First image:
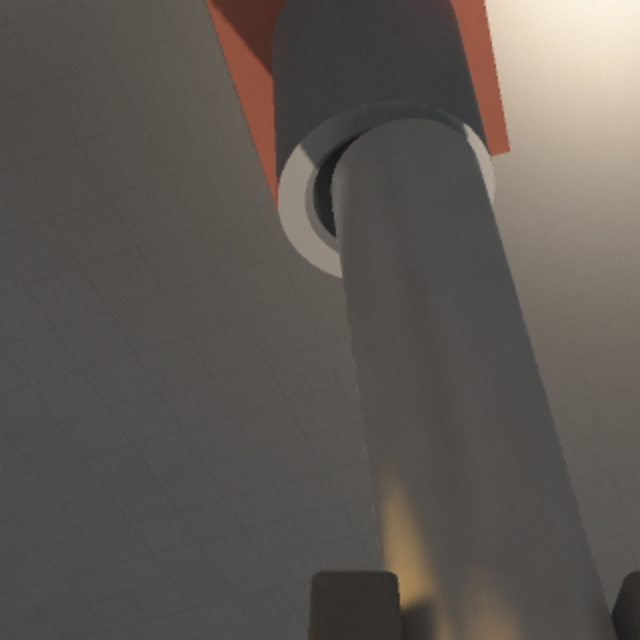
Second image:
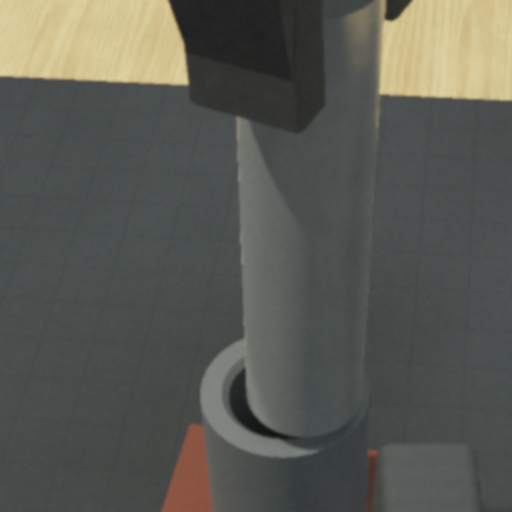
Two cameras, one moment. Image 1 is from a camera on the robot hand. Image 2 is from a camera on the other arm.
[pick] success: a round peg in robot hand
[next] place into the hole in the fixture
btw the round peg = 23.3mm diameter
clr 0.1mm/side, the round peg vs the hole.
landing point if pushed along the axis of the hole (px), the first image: (402,166)
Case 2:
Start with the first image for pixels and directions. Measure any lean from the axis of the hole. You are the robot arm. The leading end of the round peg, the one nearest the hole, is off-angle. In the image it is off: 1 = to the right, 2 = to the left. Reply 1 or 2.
2
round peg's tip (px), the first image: (405,186)
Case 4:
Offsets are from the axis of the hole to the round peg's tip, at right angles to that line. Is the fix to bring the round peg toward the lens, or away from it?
Away from the lens, 5.2 mm.
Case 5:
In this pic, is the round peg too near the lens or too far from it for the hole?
Too near
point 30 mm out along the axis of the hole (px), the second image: (280,288)
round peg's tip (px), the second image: (304,391)
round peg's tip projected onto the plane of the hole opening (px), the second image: (304,407)
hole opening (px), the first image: (385,197)
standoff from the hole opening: 5.2 mm
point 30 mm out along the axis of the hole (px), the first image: (402,319)
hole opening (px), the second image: (284,390)
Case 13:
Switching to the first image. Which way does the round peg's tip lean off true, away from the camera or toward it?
Away
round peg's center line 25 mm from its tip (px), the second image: (305,307)
